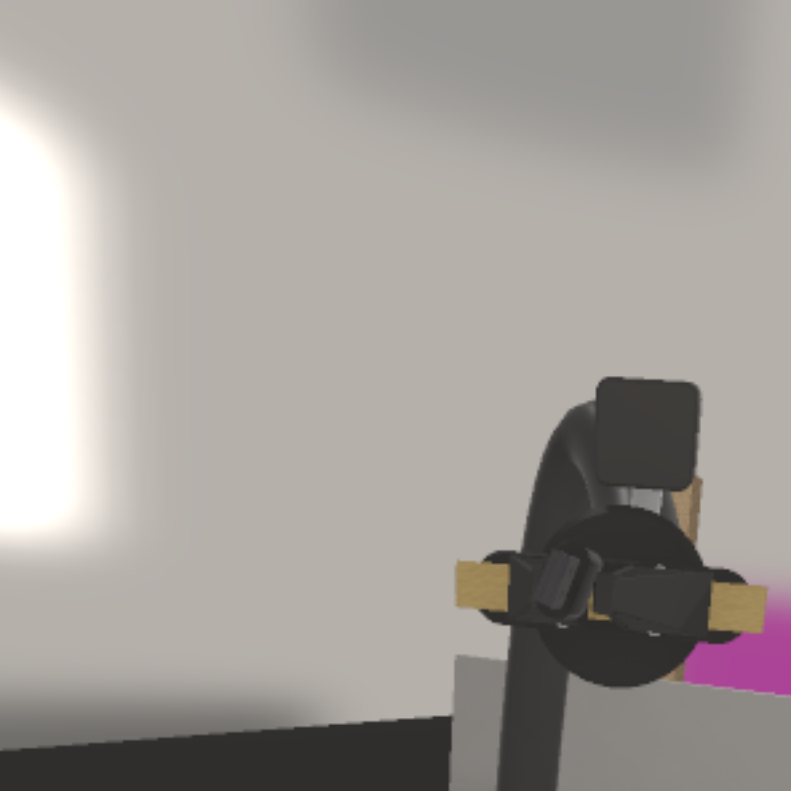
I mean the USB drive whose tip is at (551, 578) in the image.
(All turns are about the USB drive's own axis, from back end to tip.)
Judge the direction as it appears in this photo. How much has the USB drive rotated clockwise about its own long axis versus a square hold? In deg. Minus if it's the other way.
18.2
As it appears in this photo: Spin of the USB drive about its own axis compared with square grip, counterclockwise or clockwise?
clockwise
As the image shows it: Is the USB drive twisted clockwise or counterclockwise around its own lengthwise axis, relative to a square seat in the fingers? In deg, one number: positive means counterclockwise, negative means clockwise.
-18.2
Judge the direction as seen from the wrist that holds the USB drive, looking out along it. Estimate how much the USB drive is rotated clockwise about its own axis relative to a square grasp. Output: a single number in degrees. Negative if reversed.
-18.2
